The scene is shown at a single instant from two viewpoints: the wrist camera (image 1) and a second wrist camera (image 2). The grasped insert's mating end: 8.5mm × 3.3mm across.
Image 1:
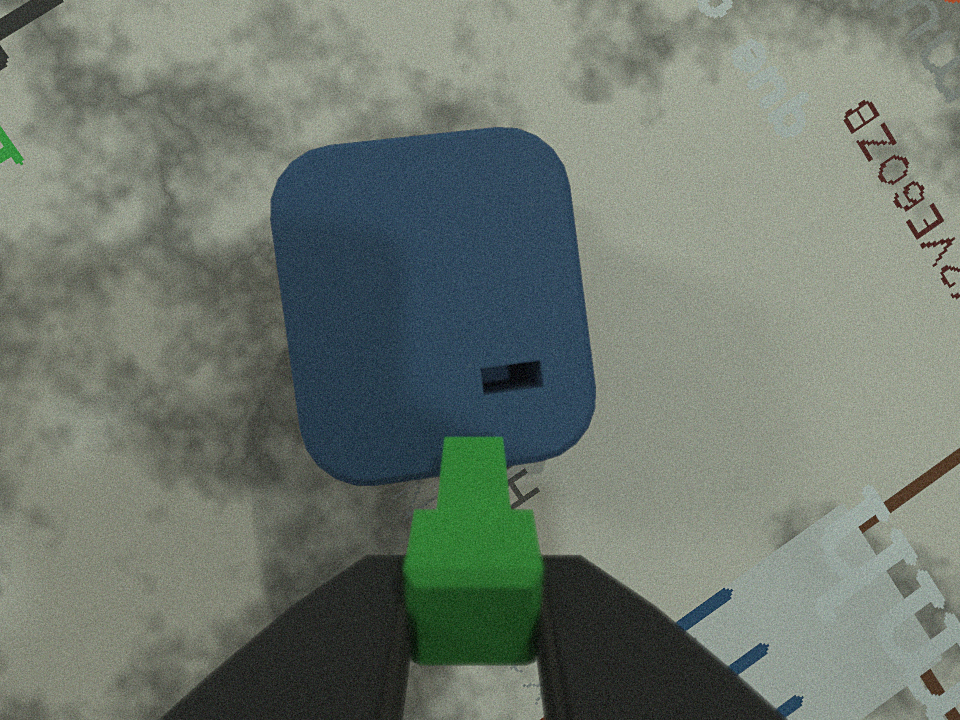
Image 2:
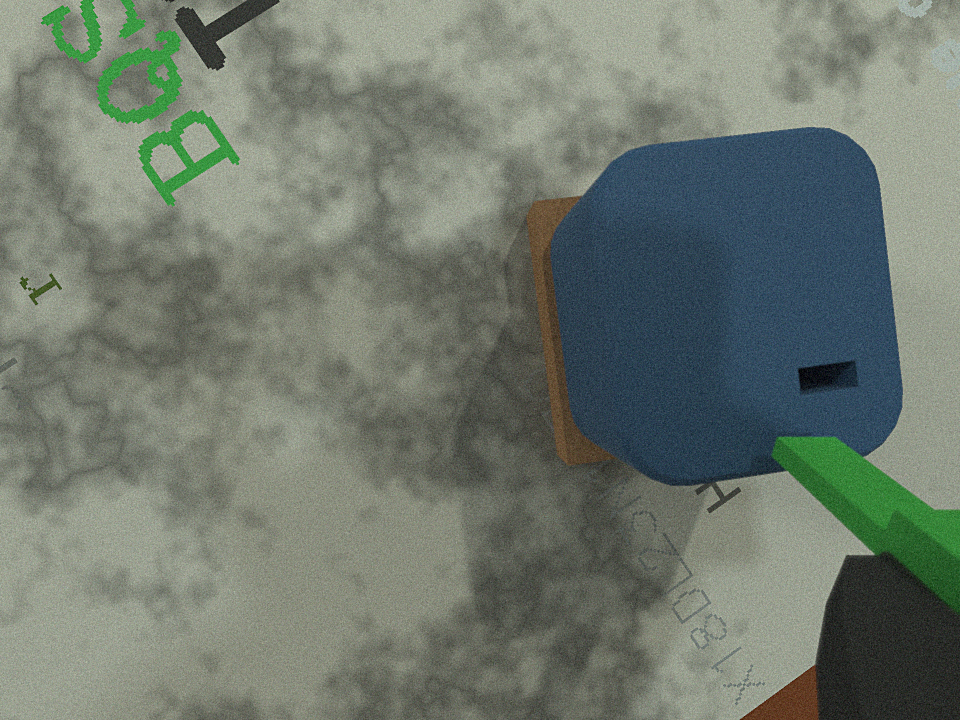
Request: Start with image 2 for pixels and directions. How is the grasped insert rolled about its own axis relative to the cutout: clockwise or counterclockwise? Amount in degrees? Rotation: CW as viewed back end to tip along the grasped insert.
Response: clockwise, 7°
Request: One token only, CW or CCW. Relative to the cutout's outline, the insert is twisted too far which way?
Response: CW
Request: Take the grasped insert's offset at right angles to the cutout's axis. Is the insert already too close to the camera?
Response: Yes
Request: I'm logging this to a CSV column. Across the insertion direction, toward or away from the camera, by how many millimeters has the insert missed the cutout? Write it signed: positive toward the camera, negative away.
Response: 4
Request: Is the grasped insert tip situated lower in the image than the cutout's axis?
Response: yes
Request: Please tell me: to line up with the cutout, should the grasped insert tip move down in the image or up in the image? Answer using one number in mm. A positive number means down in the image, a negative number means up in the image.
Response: -11
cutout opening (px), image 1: (512, 377)
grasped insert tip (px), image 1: (473, 445)
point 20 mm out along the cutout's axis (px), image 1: (537, 387)
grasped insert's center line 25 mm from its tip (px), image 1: (473, 591)
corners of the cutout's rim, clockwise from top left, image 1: (480, 368), (540, 360), (543, 386), (483, 395)
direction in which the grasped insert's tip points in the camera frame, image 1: [0.00, -0.38, 0.92]
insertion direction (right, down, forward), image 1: [-0.05, -0.01, 1.00]
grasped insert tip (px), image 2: (802, 445)
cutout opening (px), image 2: (828, 377)
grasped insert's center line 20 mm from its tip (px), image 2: (928, 551)
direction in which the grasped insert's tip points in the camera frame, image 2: [0.00, -0.38, 0.92]
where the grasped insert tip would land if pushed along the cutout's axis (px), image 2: (789, 442)
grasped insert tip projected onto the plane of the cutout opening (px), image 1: (472, 442)
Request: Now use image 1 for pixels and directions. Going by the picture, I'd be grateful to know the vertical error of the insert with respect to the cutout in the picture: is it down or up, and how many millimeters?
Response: Down, 10 mm
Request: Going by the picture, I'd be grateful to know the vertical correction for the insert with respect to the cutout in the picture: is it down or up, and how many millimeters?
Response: Up, 10 mm
